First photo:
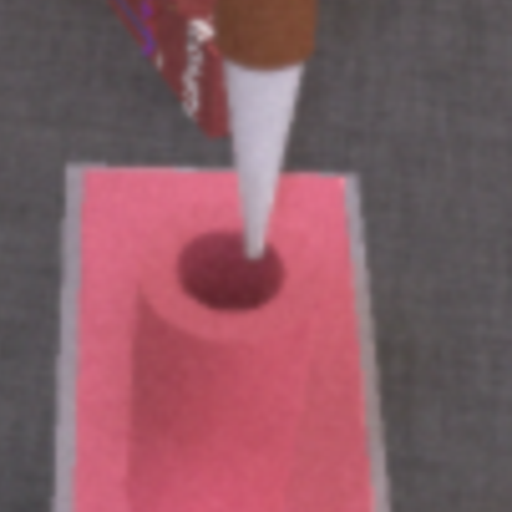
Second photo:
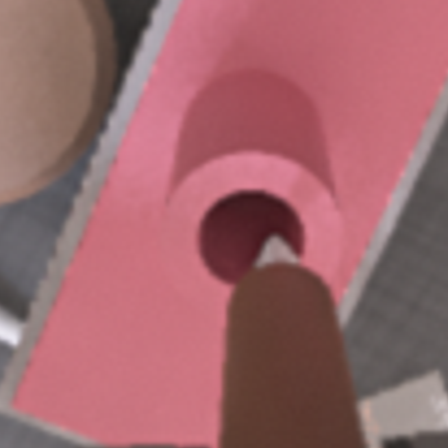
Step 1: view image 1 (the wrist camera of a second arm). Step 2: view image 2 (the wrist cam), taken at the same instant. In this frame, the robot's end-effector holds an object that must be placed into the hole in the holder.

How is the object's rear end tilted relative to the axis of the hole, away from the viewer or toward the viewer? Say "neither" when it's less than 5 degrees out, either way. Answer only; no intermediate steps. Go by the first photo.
Away
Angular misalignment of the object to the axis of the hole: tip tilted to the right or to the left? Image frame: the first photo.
Right
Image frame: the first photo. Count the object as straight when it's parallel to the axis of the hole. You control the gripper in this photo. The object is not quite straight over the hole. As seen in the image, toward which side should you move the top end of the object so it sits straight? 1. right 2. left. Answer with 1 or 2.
1
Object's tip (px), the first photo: (253, 252)
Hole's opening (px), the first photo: (230, 270)
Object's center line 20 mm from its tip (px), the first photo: (259, 132)
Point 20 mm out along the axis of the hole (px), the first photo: (242, 164)
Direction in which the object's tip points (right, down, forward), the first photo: [0.02, 0.65, 0.76]
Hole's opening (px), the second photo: (251, 240)
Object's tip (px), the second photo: (275, 244)
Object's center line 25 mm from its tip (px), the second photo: (279, 293)
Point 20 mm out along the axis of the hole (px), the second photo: (250, 295)
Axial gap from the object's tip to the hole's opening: 2.1 mm
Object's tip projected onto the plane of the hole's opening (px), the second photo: (275, 239)
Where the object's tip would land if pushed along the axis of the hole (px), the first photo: (252, 263)
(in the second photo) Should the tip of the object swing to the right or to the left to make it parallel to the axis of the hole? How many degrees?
0 degrees
